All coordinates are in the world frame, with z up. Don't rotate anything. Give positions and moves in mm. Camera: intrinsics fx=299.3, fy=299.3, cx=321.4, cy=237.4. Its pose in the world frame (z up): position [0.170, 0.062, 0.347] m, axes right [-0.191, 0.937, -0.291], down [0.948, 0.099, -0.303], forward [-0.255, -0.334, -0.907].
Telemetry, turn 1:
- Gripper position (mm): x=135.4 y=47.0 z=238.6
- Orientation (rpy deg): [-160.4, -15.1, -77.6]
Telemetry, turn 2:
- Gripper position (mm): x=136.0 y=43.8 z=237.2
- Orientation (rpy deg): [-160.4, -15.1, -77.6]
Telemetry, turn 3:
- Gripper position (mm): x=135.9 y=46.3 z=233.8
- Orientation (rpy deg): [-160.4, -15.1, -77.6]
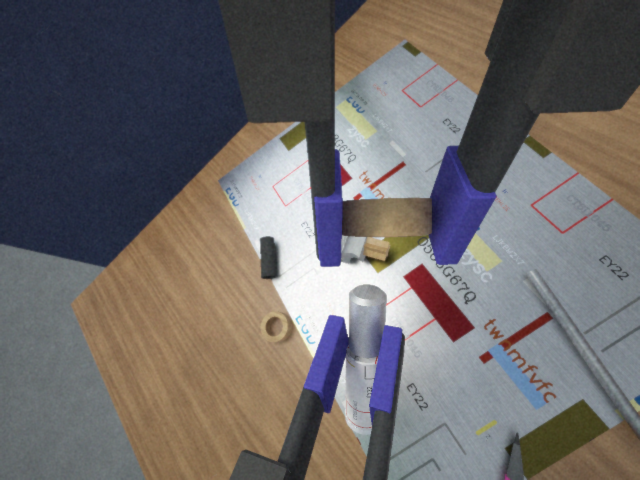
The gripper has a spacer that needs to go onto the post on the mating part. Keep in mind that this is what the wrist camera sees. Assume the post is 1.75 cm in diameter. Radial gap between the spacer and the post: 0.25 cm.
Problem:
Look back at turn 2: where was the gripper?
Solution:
x=136.0 y=43.8 z=237.2
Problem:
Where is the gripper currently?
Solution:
x=135.9 y=46.3 z=233.8
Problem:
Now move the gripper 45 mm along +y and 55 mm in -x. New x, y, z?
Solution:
x=80.9 y=91.3 z=233.8
